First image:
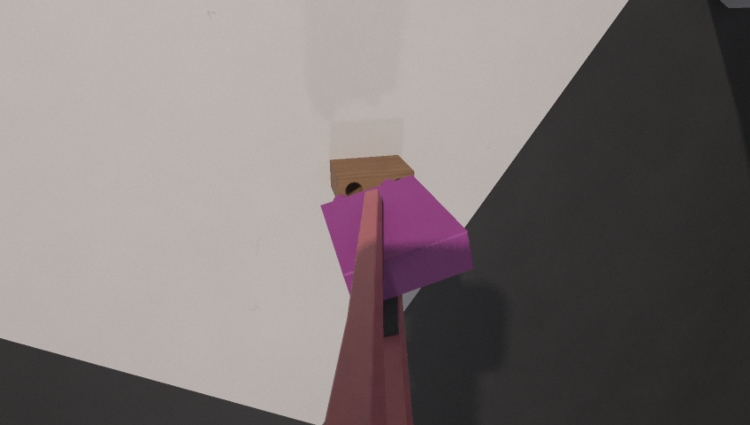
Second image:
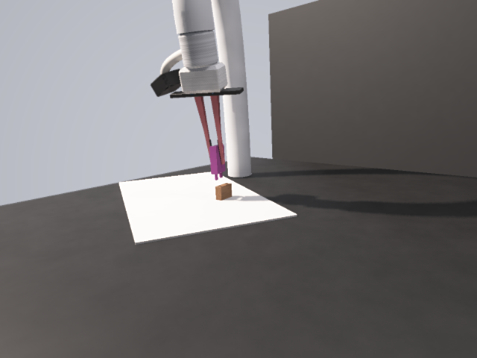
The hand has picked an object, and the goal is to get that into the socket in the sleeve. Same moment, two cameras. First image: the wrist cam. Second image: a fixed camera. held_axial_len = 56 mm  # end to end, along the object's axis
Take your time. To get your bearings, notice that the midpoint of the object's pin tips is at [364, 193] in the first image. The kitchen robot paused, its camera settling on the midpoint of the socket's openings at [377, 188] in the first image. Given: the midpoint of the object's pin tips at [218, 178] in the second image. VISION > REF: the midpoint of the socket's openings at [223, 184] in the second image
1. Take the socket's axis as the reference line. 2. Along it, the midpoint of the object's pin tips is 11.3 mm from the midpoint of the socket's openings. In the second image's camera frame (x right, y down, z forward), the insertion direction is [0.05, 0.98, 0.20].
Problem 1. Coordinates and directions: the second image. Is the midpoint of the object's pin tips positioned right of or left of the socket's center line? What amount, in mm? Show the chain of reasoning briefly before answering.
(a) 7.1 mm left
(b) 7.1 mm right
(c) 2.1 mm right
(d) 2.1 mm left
Tip at [218, 178], socket at [223, 184]
Gap along the axis ≈ 11.3 mm
Pushed straight in, it lands at [219, 185]
Its miss has a component of 4.2 px left
Scale that way ≈ 0.59 px/mm
Offset = 4.2 / 0.59 = 7.1 mm
=> a

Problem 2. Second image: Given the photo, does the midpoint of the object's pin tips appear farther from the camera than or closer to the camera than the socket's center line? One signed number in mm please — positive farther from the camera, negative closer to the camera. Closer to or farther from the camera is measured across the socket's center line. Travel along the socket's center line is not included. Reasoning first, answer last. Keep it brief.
The second image: tip at [218, 178], socket at [223, 184]
The first image: tip at [364, 193], socket at [377, 188]
Let g be the gap along the axis, d the offset away from the second image's camera, and s the offset to the right in the second image
s ≈ -7.1 mm
In the second image it looks 10.2 mm out along the axis: 0.98 g + 0.22 d = 10.2
In the first image it looks -4.8 mm across the axis (right is positive): 0.99 d + 0.11 s = -4.8
Solving: g = 11.3 mm, d = -4.1 mm
=> -4.1

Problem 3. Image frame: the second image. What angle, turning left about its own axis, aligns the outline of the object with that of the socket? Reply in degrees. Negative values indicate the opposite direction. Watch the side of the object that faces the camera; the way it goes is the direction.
14

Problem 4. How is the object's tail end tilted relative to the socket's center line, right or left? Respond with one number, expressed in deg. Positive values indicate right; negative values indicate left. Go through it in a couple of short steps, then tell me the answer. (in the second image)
Tip at [218, 178]
50 mm back along its center line: [217, 149]
If it were straight, that would be at [217, 149]
The difference has a component of 0.0 px right
At about 0.61 px/mm, that's 0.0 / 0.61 = 0.0 mm
Its tail end leans asin(0.0 / 50) = 0° that way
=> 0

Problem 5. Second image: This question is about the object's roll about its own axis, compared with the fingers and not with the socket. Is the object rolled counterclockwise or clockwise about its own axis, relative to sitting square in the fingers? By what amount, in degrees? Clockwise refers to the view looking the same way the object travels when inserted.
3° clockwise
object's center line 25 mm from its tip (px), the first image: [381, 221]
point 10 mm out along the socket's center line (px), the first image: [383, 198]
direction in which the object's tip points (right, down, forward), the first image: [-0.23, -0.39, 0.89]
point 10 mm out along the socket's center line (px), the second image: [223, 178]
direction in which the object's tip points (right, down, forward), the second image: [0.05, 0.98, 0.20]
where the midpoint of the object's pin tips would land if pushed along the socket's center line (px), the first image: [358, 183]
